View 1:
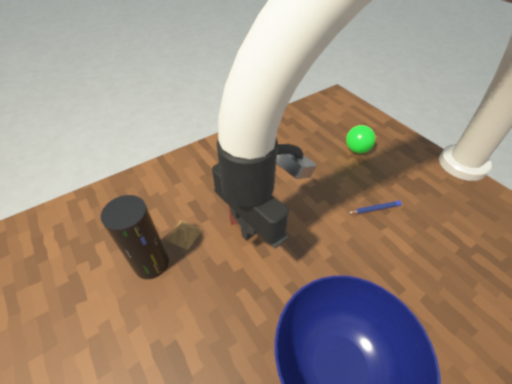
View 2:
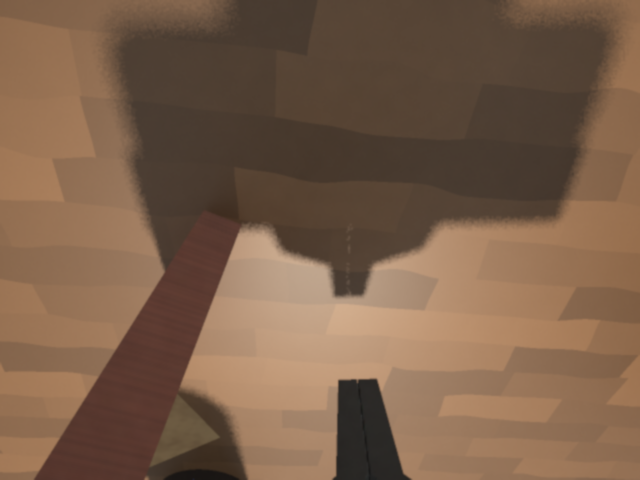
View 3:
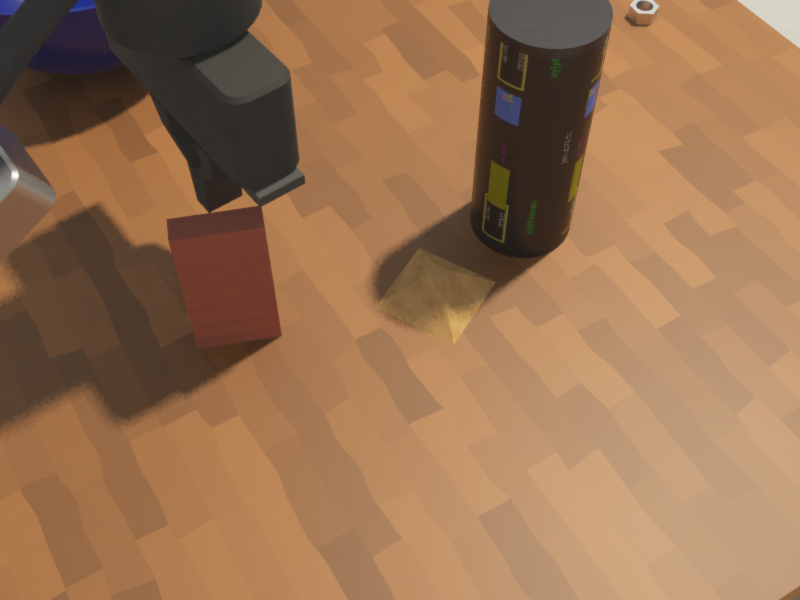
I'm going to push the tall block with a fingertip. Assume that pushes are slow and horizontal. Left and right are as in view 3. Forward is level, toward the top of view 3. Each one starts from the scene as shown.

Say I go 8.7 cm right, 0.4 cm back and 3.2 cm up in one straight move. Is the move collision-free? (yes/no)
yes

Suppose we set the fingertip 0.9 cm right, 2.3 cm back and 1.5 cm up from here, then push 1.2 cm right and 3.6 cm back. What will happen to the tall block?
It starts to tip over.

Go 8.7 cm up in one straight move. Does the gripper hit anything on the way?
No
